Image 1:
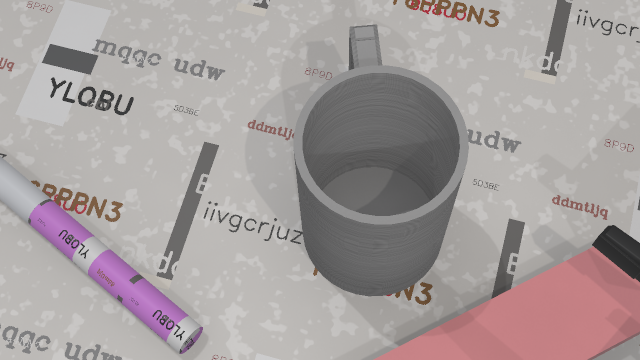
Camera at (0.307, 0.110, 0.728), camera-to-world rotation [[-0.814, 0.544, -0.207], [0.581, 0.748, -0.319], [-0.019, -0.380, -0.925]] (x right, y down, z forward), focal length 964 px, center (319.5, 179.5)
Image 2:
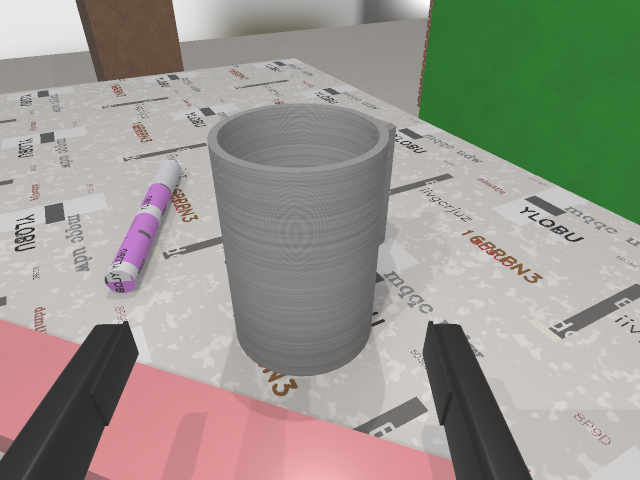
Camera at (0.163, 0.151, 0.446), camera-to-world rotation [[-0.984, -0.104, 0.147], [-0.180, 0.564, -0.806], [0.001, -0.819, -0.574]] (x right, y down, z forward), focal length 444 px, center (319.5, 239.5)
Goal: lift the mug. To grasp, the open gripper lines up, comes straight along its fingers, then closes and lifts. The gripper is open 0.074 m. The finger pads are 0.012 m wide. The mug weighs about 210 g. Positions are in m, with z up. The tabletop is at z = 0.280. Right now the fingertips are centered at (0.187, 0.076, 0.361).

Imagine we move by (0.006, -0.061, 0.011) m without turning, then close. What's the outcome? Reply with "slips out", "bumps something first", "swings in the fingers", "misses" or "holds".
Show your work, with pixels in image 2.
Open fingertips: (200, 185) and (410, 185)
Their height above the table: 0.092 m
Way in: clear.
The fingers overlap it by 0.010 m from their tips.
They meet a corner or a slope.
That's too steep for friction to hold.
Answer: slips out
